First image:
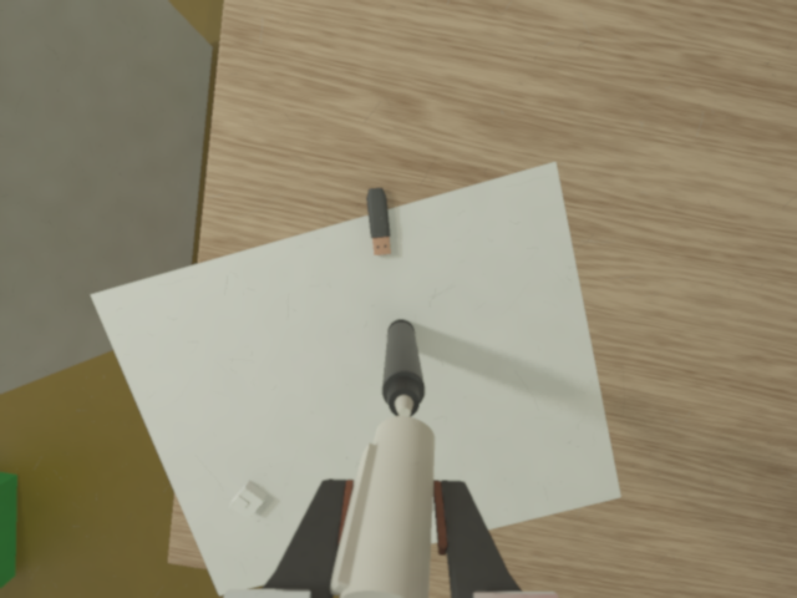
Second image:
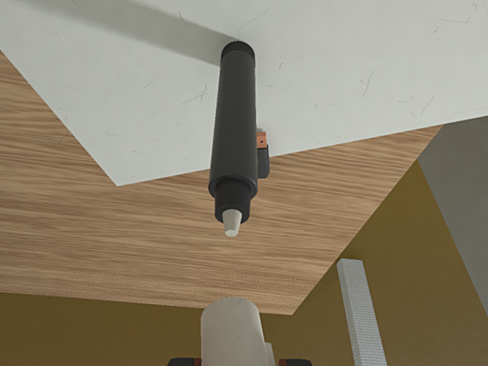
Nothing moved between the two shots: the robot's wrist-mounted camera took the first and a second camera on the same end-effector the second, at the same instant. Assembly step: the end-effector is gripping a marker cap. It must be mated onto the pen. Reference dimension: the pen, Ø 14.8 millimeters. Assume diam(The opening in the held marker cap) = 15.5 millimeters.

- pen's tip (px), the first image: [404, 413]
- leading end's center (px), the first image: [405, 436]
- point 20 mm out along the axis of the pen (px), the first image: [405, 441]
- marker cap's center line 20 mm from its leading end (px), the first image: [397, 497]
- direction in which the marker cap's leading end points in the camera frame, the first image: [0.12, -0.49, 0.86]
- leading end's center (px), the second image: [230, 317]
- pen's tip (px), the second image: [231, 233]
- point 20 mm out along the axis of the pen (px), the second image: [229, 285]
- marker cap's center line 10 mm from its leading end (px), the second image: [232, 344]
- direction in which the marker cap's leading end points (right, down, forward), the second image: [-0.12, -0.48, 0.87]
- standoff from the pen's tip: 27.9 mm
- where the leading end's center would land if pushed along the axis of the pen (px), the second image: [232, 242]
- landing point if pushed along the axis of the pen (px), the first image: [403, 397]

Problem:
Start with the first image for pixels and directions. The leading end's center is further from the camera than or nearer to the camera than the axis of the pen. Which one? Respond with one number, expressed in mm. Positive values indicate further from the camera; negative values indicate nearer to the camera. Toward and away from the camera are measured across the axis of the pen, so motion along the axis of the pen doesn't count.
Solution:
-6.4

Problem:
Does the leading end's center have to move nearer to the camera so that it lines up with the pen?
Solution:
no

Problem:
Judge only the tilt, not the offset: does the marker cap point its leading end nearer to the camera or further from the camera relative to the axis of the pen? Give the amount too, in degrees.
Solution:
19.5° nearer

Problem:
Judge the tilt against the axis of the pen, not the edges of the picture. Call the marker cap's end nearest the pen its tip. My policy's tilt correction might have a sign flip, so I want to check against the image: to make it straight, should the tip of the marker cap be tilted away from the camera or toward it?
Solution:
The tip should be tilted away from the camera.

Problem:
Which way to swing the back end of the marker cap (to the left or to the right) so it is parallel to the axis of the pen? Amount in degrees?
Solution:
8.1° right

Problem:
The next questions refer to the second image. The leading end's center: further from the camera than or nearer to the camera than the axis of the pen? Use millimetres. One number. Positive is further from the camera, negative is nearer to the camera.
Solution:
6.4
